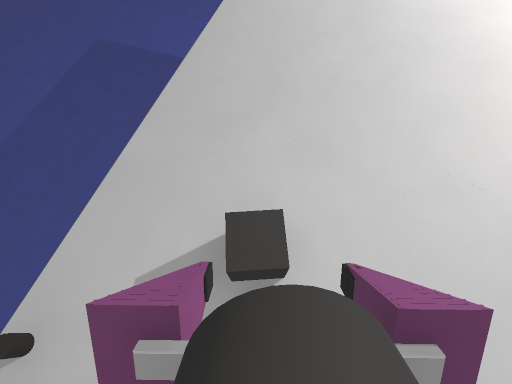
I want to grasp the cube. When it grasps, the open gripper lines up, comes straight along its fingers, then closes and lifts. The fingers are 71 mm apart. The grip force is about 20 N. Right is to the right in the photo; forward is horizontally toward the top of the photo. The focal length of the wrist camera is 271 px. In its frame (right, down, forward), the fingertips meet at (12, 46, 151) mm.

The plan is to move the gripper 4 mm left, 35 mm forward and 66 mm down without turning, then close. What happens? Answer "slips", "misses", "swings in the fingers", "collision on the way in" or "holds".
holds
